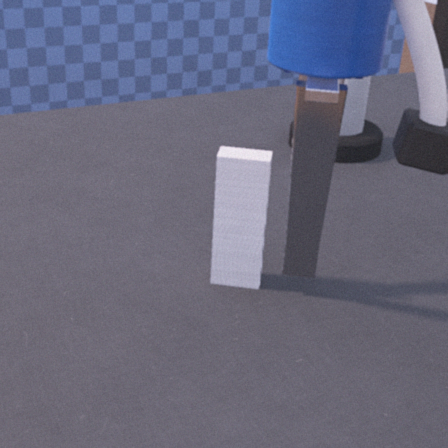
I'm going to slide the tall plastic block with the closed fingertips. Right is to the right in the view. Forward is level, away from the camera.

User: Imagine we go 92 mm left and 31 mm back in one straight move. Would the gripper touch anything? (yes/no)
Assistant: yes
